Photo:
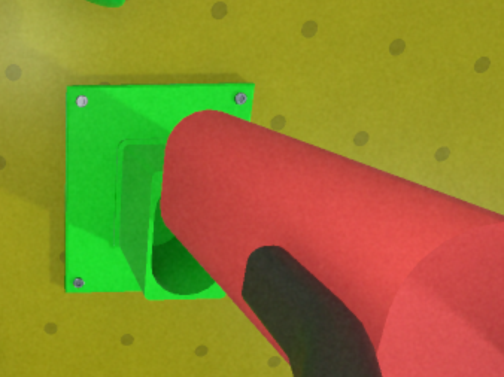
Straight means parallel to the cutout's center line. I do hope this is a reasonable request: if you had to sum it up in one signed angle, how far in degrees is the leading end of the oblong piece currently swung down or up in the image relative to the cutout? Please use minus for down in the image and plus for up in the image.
+2°

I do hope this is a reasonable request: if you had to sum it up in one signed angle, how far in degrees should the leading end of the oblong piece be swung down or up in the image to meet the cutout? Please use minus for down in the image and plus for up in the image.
-2°

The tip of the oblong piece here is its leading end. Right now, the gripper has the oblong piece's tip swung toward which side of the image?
Left

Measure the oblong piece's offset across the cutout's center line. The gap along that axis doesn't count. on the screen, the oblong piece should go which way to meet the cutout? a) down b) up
a

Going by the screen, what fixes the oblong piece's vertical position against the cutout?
Bring it lower
